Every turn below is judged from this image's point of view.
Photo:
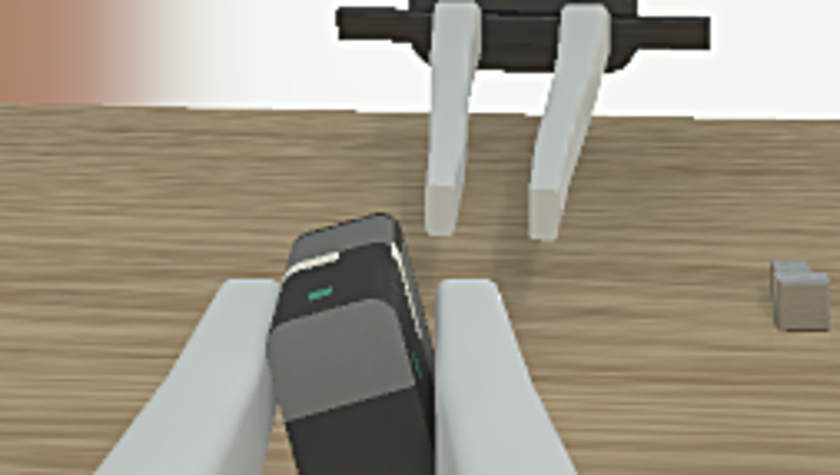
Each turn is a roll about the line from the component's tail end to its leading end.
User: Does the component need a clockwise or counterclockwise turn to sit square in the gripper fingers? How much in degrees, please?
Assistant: 16° clockwise
